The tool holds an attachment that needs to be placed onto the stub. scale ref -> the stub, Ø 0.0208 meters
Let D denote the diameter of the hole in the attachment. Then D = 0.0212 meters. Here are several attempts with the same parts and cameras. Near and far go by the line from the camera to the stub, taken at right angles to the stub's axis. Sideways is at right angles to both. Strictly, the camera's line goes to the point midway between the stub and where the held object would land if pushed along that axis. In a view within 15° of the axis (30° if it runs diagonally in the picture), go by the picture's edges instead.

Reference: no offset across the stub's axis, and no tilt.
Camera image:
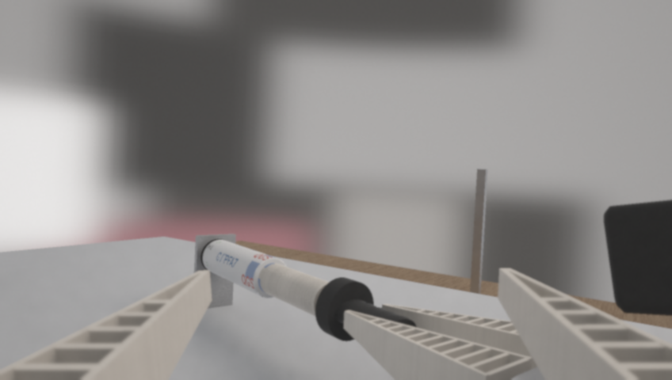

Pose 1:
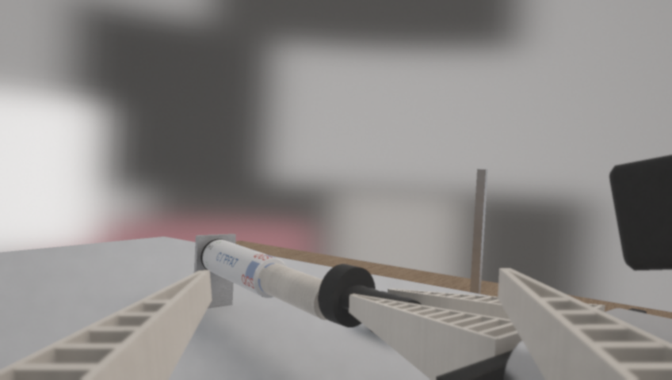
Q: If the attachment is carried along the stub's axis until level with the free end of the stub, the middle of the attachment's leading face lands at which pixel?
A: [327, 288]
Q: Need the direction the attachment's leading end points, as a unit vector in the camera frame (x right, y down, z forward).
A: [-0.67, -0.02, 0.74]

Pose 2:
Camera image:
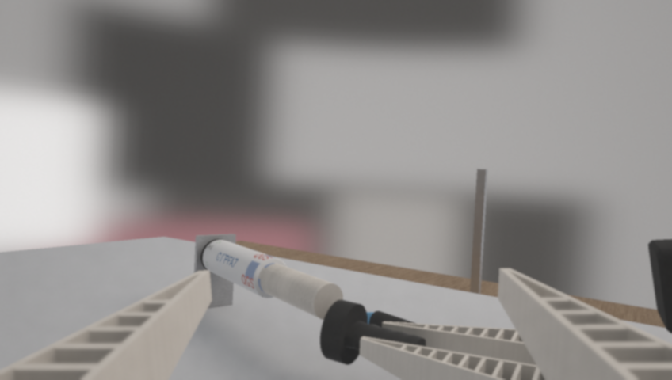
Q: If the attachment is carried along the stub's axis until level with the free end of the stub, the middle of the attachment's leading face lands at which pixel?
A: [323, 323]
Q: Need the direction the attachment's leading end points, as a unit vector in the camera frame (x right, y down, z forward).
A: [-0.86, -0.08, 0.50]
